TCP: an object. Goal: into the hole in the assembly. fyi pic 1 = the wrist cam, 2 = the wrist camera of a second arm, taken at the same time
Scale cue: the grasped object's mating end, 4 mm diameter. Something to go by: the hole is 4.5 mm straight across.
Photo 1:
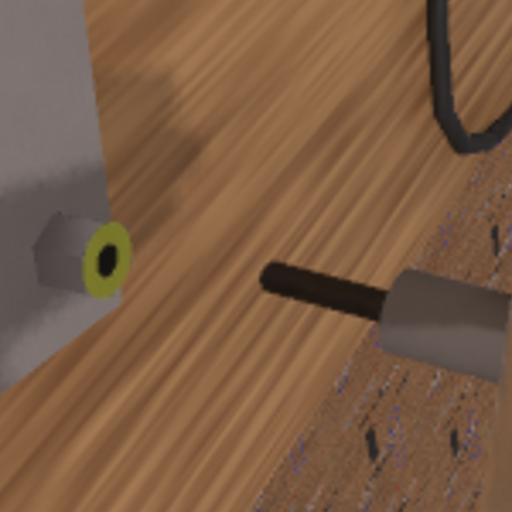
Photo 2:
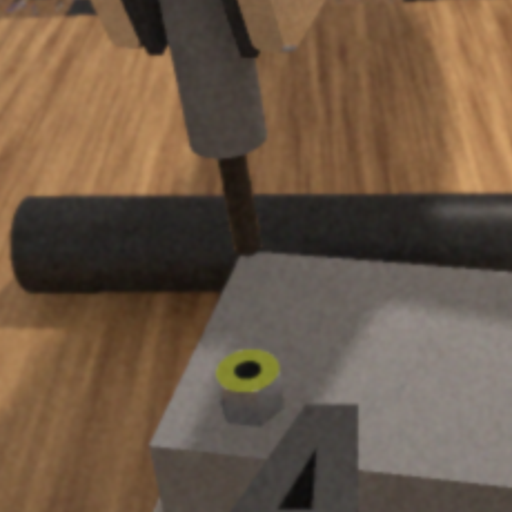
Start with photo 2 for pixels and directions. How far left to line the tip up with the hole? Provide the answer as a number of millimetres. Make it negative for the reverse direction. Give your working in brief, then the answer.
Tip at (249, 251), hole at (247, 370)
Gap along the axis ≈ 23.1 mm
Pushed straight in, it lands at (262, 372)
Its miss has a component of 14.2 px right
Scale that way ≈ 6.41 px/mm
Offset = 14.2 / 6.41 = 2.2 mm
Final answer: 2.2
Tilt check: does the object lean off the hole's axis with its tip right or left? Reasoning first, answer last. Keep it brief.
Tip at (249, 251)
30 mm back along its center line: (213, 55)
If it were straight, that would be at (227, 56)
The difference has a component of 14.3 px left
At about 7.97 px/mm, that's 14.3 / 7.97 = 1.8 mm
Its tail end leans asin(1.8 / 30) = 3° that way, so its tip points right
Final answer: right
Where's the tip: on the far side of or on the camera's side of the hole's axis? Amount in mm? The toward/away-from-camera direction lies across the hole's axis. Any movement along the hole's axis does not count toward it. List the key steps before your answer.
Photo 2: tip at (249, 251), hole at (247, 370)
Photo 1: tip at (265, 275), hole at (107, 260)
Let g be the gap along the axis, d the offset away from photo 2's camera, and s the offset to the right in photo 2
s ≈ 2.2 mm
In photo 2 it looks 16.7 mm out along the axis: 0.75 g + 0.66 d - 0.01 s = 16.7
In photo 1 it looks 18.4 mm out along the axis: 0.83 g - 0.35 d - 0.44 s = 18.4
Solving: g = 23.0 mm, d = -0.8 mm
Final answer: camera's side, 0.8 mm
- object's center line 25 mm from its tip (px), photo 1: (452, 324)
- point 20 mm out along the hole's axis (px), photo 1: (244, 288)
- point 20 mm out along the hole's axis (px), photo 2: (235, 267)
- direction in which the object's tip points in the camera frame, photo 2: [0.09, 0.84, 0.54]
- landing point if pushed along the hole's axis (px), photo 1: (105, 243)
